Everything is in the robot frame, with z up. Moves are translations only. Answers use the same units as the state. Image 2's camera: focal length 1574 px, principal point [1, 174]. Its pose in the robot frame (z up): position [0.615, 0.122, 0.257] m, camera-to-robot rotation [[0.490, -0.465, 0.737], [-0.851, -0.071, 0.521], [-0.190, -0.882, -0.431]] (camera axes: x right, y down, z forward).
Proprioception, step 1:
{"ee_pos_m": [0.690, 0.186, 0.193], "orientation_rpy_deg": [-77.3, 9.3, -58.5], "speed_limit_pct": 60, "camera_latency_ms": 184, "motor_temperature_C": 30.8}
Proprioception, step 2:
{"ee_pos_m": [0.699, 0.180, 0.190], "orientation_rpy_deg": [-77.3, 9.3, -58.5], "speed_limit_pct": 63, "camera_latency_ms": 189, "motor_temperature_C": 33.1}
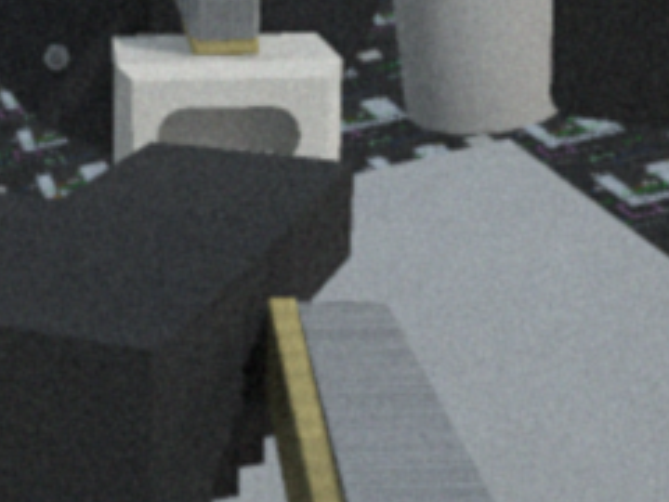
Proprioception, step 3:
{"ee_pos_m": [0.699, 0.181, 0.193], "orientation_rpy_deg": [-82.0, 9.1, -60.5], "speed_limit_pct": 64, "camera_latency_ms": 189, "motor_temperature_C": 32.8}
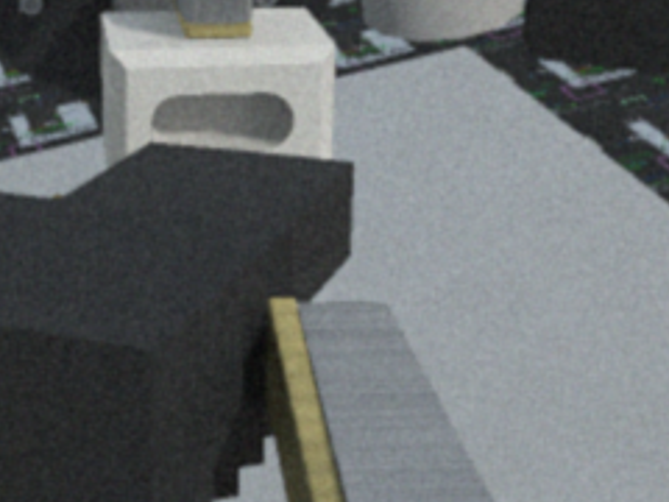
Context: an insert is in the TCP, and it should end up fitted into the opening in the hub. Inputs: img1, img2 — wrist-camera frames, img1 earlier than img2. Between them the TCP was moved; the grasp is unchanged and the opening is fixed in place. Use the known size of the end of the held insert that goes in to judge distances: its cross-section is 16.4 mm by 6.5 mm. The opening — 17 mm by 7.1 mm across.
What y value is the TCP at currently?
0.181

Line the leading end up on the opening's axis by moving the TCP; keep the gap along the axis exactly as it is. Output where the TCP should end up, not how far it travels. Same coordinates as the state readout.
[0.698, 0.183, 0.193]

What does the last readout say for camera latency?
189 ms

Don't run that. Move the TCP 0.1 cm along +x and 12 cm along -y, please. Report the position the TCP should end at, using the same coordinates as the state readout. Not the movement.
[0.700, 0.061, 0.193]
